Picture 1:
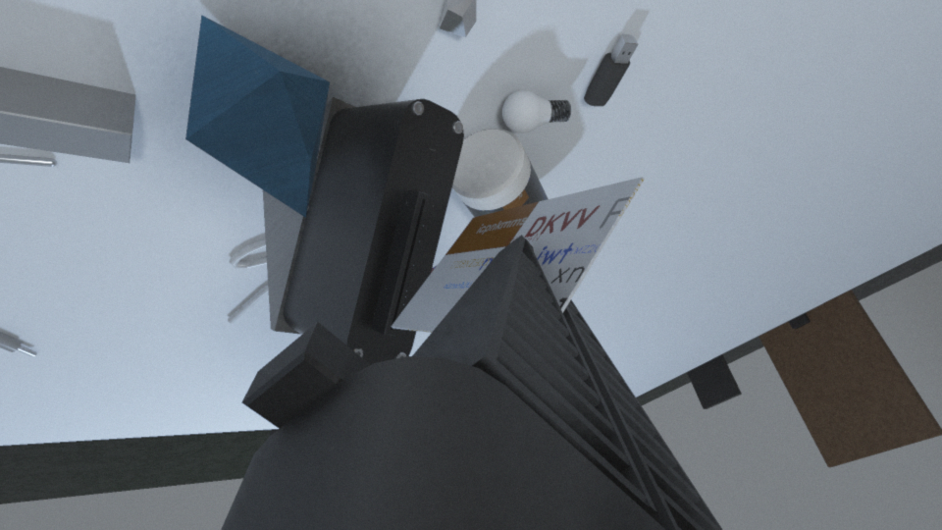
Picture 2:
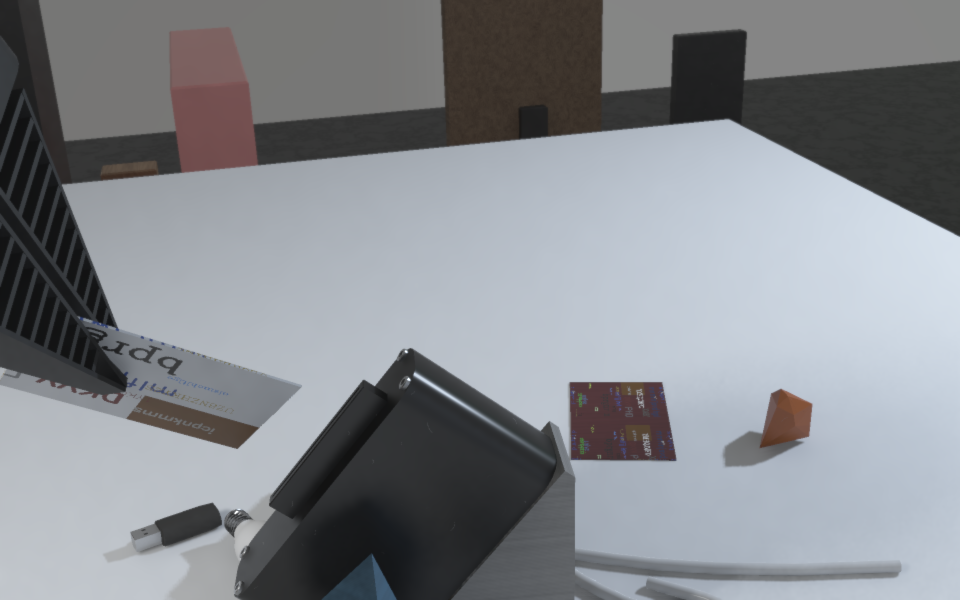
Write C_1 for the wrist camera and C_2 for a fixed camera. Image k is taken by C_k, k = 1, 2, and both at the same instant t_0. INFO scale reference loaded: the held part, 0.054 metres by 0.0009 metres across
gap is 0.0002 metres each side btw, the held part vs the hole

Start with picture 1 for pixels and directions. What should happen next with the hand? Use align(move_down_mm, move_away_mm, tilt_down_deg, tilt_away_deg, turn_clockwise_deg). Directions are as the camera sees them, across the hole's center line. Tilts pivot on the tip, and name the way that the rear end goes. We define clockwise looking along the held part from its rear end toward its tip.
align(0.4, 1.3, 9, 12, -30)
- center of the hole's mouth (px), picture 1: (408, 264)
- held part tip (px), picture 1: (434, 270)
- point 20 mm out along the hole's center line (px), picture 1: (437, 272)
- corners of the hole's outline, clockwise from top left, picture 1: (422, 200), (425, 201), (393, 327), (390, 327)
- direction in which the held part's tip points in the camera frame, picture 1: [-0.51, 0.05, 0.86]
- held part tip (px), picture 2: (268, 418)
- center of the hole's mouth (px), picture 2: (315, 443)
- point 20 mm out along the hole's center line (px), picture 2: (268, 415)
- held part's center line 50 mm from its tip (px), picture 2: (129, 378)
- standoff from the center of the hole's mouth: 19.4 mm
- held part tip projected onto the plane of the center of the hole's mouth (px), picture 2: (314, 445)
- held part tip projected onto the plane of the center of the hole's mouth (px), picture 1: (405, 262)
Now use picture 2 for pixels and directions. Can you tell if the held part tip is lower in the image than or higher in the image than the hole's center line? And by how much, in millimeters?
lower, 1.0 mm
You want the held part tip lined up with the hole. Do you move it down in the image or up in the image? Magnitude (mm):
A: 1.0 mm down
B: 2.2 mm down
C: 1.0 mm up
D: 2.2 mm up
C
